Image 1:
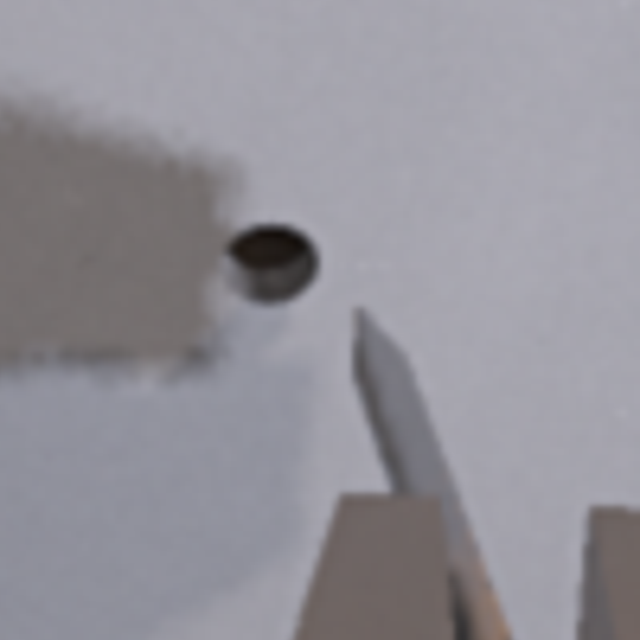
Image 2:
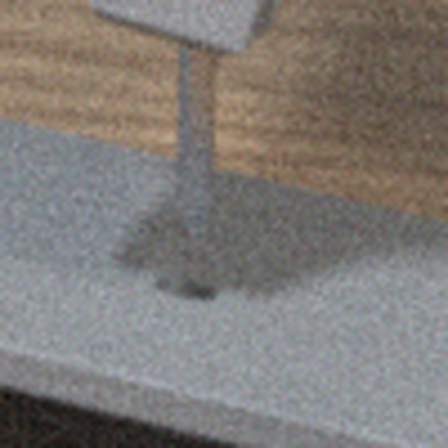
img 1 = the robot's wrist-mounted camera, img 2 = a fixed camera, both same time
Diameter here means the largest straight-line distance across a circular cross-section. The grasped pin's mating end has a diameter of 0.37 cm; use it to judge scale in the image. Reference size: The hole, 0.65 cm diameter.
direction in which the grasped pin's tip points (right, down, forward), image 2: [0.04, 0.96, 0.27]
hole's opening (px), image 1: (270, 264)
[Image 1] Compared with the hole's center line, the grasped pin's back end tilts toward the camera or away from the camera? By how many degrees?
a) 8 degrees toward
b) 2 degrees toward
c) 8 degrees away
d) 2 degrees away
c
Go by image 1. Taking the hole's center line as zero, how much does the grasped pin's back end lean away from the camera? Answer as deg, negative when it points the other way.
8
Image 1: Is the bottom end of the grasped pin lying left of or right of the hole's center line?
right
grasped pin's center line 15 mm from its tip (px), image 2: (196, 106)
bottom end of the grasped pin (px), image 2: (193, 244)
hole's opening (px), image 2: (186, 289)
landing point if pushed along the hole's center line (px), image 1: (349, 255)
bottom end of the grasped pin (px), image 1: (359, 310)
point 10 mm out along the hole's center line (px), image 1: (283, 353)
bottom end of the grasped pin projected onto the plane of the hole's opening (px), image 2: (184, 304)
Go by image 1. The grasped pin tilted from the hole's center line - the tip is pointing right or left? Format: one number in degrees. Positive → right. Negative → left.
-6
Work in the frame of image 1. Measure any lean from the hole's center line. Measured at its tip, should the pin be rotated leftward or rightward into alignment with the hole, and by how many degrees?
Rightward, 6°
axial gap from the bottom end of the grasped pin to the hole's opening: 6.4 mm
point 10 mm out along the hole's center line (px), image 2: (201, 196)
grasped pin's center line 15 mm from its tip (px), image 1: (419, 478)
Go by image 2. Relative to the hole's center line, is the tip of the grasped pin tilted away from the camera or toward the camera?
away
